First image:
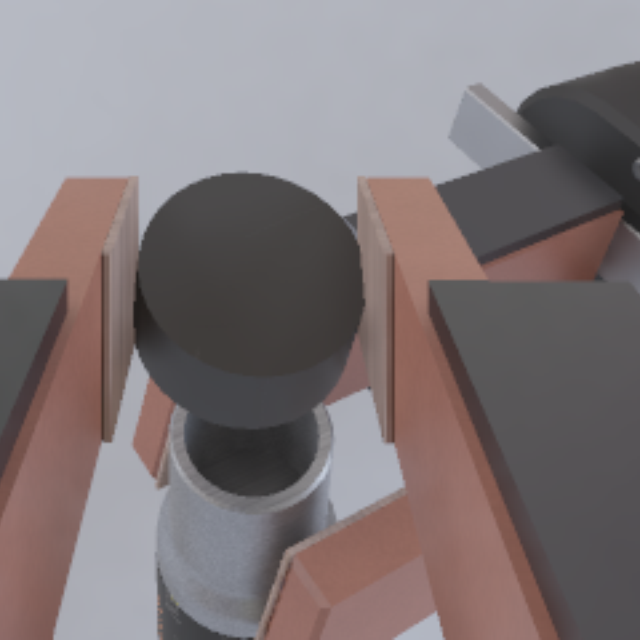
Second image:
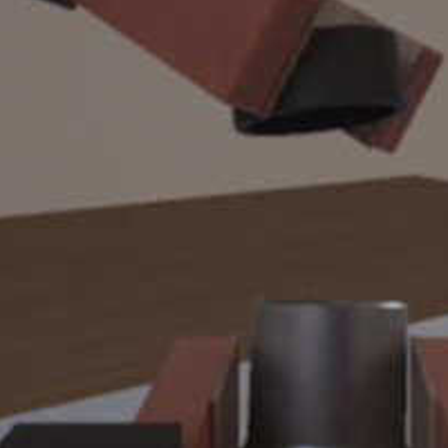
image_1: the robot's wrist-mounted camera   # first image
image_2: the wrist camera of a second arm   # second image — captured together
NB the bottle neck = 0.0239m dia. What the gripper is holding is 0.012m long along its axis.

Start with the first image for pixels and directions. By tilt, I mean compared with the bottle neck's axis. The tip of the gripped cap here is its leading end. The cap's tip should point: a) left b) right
b

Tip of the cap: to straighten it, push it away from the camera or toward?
Toward

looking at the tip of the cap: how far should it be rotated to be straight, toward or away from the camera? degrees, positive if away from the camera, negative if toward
-7°

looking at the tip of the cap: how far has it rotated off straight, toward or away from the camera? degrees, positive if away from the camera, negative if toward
+7°

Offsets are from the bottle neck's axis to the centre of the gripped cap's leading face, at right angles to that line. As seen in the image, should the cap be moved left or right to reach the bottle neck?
Right

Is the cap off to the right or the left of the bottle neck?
It's off to the left.

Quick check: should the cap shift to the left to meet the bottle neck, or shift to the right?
It should shift to the right.

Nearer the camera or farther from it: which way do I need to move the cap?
Farther from it.

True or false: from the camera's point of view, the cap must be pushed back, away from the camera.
True
